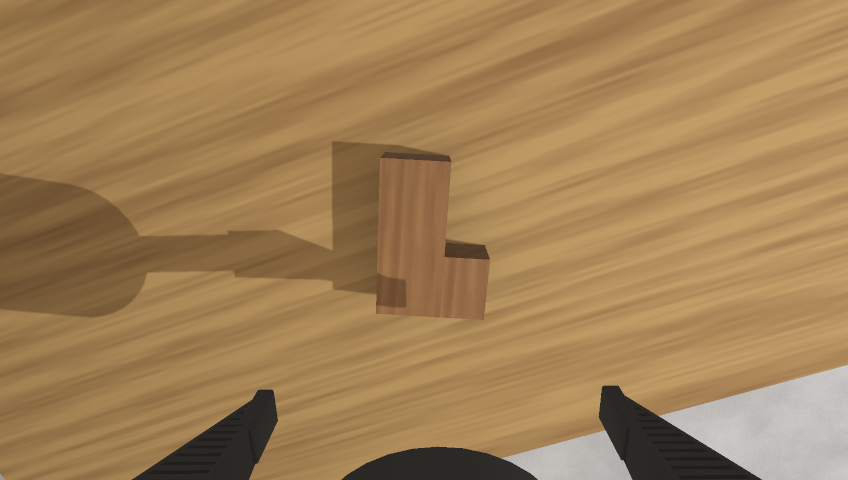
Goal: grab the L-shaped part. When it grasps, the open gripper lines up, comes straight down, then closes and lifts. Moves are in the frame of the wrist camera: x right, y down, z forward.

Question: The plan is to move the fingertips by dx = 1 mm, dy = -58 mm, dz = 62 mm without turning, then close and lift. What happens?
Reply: It's held firmly, and lifts cleanly.
